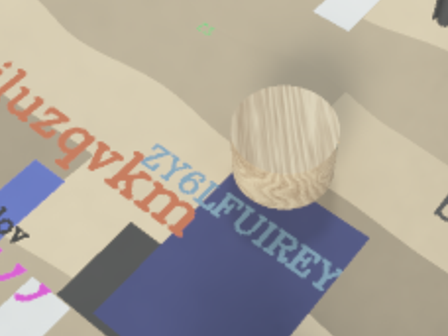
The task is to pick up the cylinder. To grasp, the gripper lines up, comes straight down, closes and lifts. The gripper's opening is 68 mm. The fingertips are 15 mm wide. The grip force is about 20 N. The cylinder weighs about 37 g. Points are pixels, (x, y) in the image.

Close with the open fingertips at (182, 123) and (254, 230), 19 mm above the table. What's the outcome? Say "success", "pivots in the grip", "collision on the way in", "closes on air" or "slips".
closes on air
